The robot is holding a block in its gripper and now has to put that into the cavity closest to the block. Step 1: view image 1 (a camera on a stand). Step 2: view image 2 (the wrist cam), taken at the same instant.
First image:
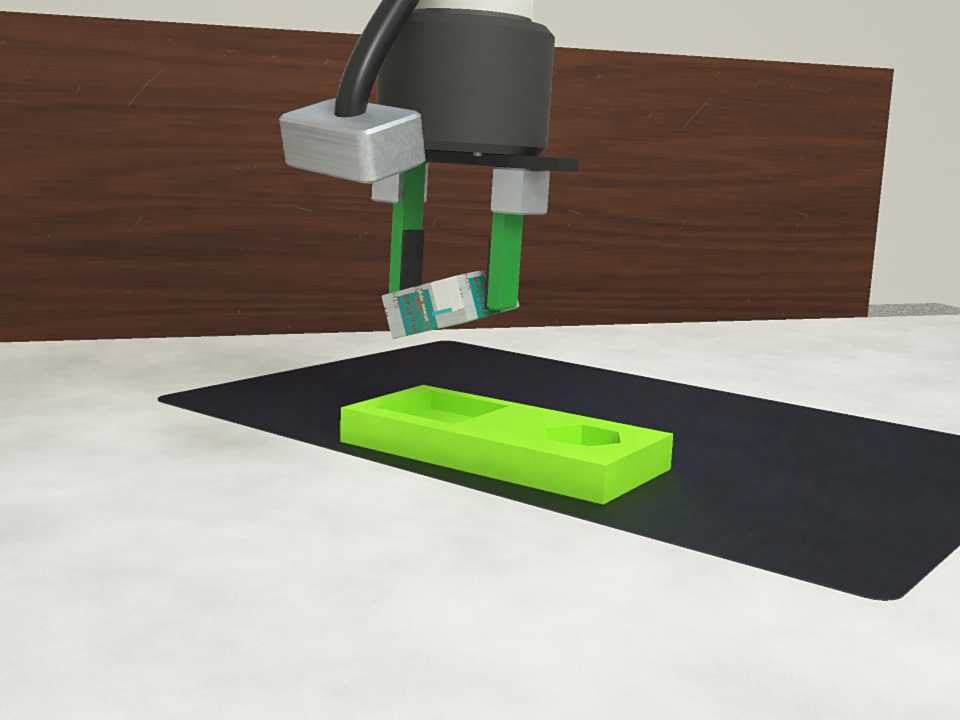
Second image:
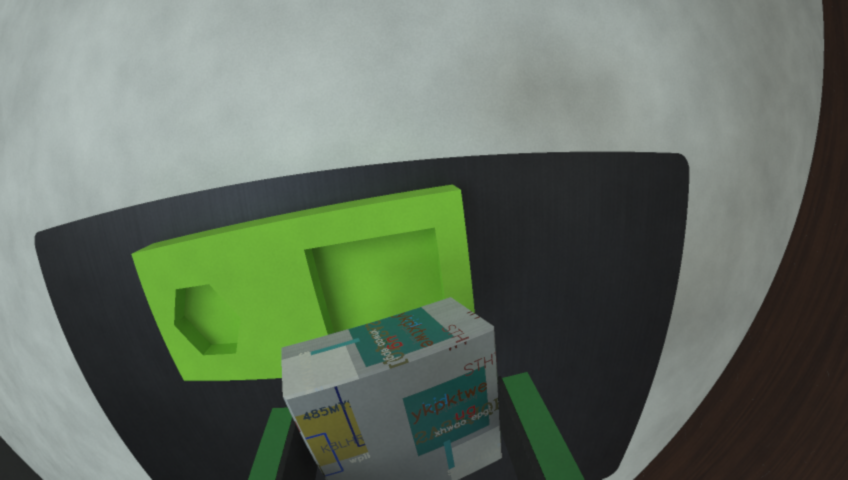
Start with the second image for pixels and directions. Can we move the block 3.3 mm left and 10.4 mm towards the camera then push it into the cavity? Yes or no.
No. Swing the block's back end 17 degrees left and 7 degrees away from the camera, pivoting on its leading end. Then make that move, and slide it straight in.
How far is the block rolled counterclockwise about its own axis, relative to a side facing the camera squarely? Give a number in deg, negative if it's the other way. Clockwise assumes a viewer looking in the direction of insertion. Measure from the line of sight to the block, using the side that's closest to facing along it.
-10
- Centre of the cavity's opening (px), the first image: [442, 406]
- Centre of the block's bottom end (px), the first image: [456, 323]
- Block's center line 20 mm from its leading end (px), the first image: [446, 284]
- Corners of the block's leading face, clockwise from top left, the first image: [394, 339], [447, 324], [518, 307], [467, 321]
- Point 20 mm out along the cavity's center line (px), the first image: [443, 367]
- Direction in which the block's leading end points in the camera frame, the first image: [0.24, 0.97, 0.05]
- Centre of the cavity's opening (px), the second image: [380, 299]
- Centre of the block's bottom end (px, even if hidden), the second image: [387, 391]
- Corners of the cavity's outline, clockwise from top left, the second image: [303, 249], [434, 227], [450, 341], [335, 359]
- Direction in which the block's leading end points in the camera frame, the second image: [-0.38, -0.16, 0.91]
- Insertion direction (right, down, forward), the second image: [-0.09, -0.26, 0.96]
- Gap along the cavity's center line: 40.6 mm
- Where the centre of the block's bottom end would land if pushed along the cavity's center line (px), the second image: [388, 323]
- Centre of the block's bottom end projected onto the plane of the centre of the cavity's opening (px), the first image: [453, 402]
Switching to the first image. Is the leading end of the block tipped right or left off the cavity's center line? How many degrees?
Right, 16 degrees
